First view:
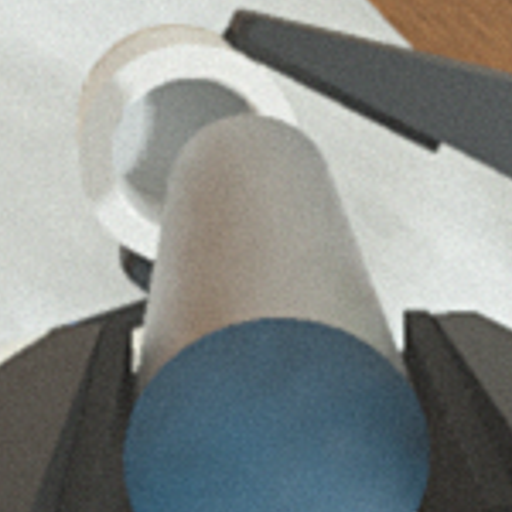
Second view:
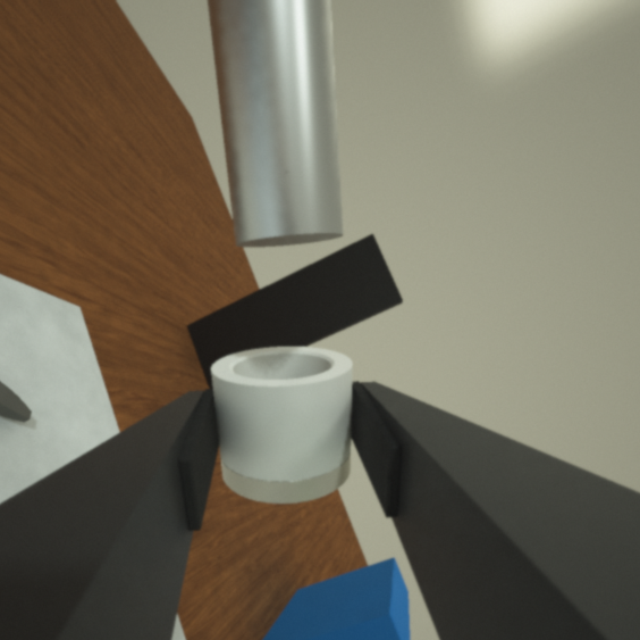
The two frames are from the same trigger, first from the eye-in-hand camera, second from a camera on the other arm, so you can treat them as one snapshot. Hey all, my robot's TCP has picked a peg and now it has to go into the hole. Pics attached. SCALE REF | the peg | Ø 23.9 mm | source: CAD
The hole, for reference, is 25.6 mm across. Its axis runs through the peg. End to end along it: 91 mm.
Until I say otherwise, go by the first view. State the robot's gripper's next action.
Tilt the peg's rear end 7 degrees right, pivoting on its leading end. Move the peg 5.6 mm left. Then slide it straight in.
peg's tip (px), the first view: (251, 198)
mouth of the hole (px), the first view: (191, 158)
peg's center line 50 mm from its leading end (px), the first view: (261, 304)
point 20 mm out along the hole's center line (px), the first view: (204, 185)
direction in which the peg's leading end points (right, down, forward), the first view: [-0.06, -0.35, 0.93]
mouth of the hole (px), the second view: (282, 363)
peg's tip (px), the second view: (289, 240)
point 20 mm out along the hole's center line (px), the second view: (278, 283)
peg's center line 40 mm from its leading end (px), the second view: (271, 25)
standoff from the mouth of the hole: 29.5 mm
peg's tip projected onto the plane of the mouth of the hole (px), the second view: (293, 368)
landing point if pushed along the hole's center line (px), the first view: (226, 156)
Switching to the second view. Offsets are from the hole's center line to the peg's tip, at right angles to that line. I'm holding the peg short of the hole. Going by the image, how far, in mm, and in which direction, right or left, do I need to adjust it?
2.9 mm, left
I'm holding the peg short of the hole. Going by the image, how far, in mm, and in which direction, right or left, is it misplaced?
2.9 mm, right
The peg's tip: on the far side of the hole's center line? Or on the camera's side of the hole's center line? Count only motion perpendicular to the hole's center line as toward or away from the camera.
camera's side
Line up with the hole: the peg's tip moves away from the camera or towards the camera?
away
